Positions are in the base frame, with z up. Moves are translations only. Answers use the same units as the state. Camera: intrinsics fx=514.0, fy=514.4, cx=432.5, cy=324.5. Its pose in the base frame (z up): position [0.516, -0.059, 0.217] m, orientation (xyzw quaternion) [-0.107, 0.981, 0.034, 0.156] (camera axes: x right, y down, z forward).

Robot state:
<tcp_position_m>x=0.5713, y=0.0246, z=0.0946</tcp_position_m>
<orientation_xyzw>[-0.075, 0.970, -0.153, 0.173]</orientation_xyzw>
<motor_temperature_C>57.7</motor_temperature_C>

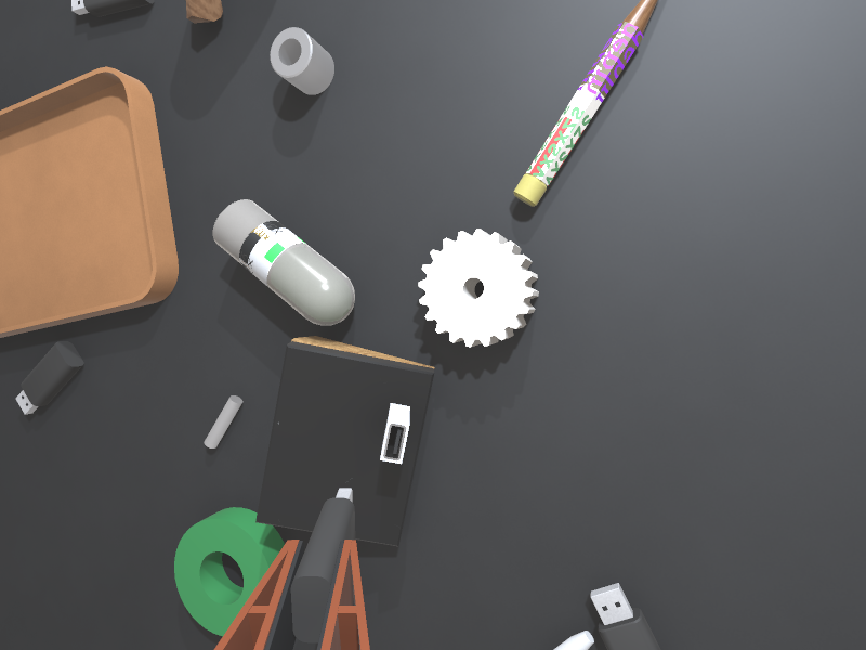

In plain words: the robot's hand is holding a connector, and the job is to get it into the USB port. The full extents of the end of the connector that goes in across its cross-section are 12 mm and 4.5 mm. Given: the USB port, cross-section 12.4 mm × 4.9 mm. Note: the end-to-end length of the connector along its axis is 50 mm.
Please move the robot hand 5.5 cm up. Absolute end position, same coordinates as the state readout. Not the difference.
x=0.5713, y=0.0246, z=0.1496
